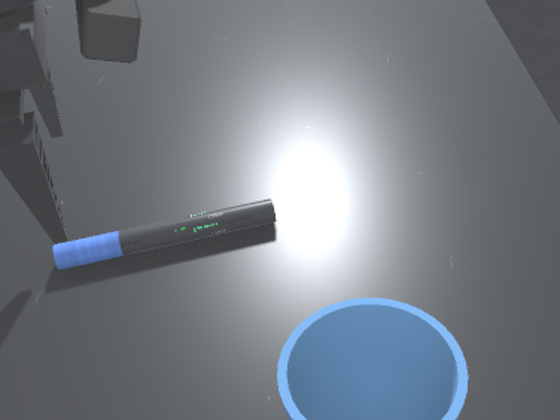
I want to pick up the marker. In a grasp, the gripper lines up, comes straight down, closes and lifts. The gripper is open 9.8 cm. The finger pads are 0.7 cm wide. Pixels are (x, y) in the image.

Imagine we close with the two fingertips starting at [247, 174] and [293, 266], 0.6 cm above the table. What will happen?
It's held firmly, and lifts cleanly.
